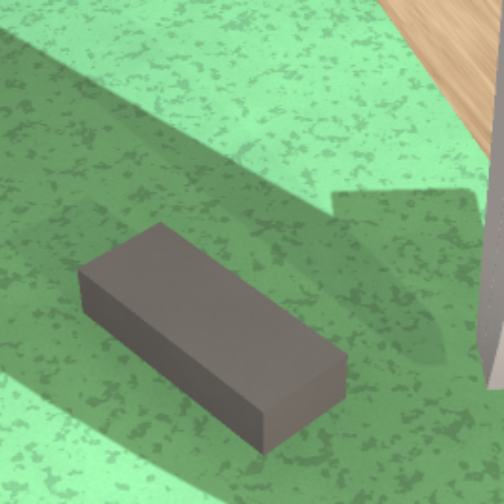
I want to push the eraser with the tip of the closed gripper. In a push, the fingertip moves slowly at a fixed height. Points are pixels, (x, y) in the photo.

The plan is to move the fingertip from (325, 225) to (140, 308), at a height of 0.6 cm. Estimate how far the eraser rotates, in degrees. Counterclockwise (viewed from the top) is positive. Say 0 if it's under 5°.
40
